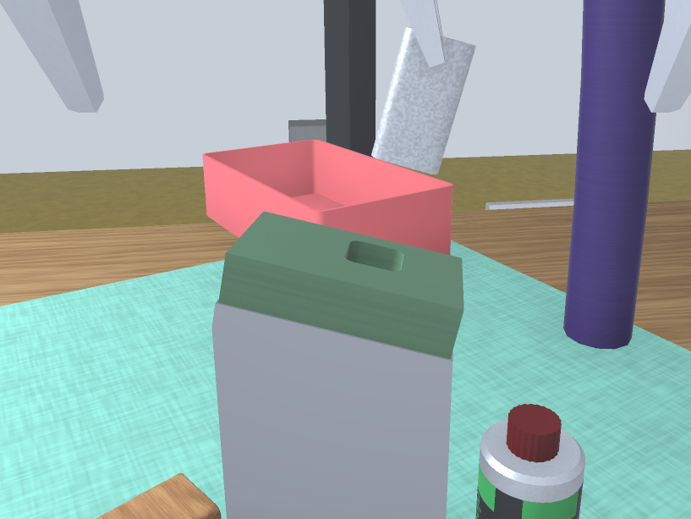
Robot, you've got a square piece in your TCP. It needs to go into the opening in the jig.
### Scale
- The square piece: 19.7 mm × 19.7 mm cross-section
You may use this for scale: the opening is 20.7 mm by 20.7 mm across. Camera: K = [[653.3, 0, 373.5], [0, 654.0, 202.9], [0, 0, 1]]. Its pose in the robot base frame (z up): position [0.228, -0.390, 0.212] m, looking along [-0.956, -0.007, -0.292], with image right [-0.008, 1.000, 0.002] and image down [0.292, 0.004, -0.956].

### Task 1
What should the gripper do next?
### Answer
Swing the square piece's rear end 3 deg to the left and 2 deg nearer to the camera, pivoting on its tip. Move the square piece 3 mm to the left and 32 mm further from the camera. Then guide it straight in.
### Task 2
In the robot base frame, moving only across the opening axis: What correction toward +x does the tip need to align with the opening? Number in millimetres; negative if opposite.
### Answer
-32
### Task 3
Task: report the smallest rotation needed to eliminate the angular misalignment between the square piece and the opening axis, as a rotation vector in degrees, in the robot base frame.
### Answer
[3, 2, 0]
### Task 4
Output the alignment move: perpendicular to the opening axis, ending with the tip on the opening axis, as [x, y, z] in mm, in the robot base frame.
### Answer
[-32.2, -0.4, 0.8]
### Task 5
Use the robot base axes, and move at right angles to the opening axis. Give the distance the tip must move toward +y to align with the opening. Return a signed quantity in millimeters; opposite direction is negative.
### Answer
0
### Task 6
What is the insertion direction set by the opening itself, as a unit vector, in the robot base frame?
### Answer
[-0.02, -0.20, -0.98]
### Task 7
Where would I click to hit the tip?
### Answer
[406, 160]
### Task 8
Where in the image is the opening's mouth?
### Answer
[374, 255]
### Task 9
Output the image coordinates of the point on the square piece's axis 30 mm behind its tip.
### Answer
[434, 59]
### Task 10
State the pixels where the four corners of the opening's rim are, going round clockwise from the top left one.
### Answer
[351, 239], [404, 251], [400, 273], [342, 259]
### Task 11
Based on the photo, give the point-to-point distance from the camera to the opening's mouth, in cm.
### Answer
23.7 cm
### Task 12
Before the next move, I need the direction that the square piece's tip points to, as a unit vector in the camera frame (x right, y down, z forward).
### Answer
[-0.25, 0.93, 0.27]
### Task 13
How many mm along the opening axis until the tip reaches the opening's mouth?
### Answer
45 mm
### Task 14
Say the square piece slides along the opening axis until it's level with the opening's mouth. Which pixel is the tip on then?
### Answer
[375, 295]
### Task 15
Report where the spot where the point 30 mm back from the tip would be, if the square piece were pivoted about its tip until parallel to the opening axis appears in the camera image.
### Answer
[429, 58]
